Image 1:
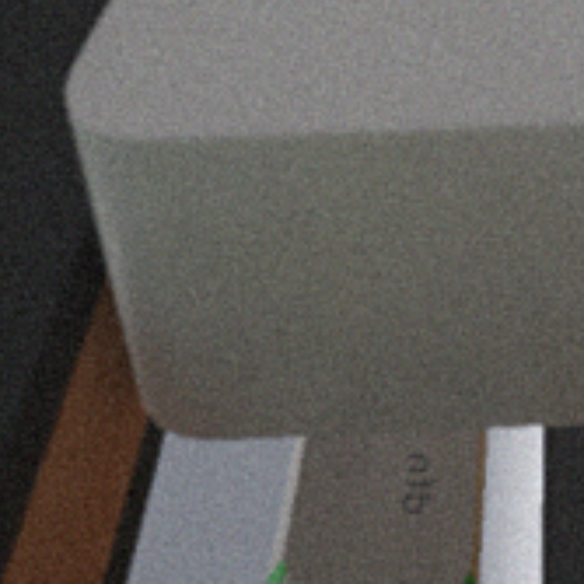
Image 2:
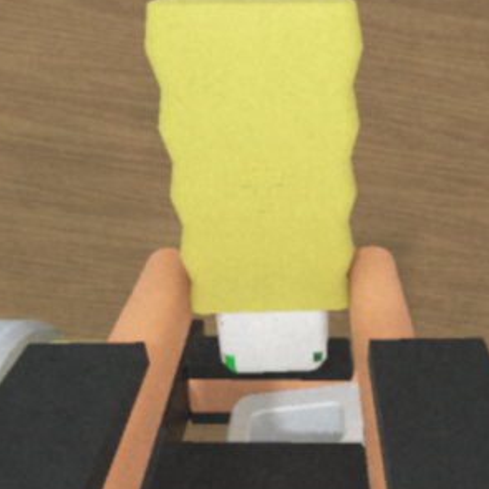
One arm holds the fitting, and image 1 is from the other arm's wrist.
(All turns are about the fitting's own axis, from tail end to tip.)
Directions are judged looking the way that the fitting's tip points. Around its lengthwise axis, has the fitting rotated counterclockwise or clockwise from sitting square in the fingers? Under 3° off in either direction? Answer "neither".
neither

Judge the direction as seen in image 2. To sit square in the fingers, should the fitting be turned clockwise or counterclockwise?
Clockwise

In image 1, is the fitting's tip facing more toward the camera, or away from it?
Toward
